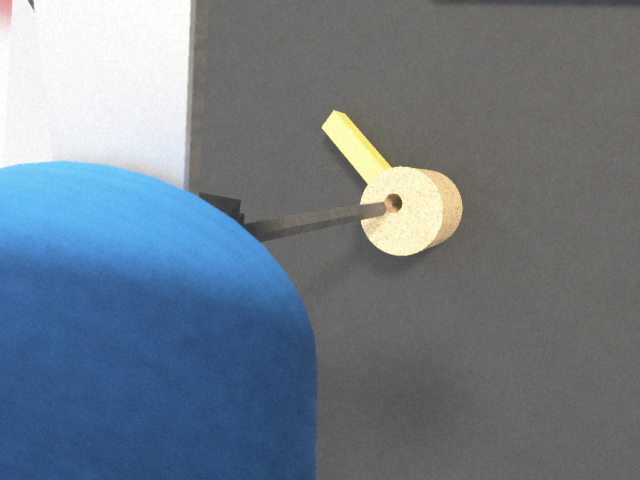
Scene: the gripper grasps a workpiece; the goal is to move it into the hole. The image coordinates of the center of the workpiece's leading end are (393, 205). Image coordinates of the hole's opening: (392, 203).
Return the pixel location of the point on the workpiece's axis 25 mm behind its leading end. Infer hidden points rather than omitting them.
(369, 210)

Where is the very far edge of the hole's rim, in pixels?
(383, 204)

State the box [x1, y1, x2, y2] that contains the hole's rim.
[383, 193, 401, 213]

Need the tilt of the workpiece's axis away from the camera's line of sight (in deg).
30

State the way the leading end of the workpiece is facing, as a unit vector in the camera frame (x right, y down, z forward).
[0.66, -0.17, 0.73]

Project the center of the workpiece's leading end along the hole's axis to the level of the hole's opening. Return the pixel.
(394, 205)

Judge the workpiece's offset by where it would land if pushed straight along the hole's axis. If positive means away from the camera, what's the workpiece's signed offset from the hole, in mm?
-1.1 mm

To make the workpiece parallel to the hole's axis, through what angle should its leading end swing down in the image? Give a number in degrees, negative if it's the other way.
3

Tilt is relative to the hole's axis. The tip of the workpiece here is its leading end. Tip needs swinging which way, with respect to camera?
Away from the camera.
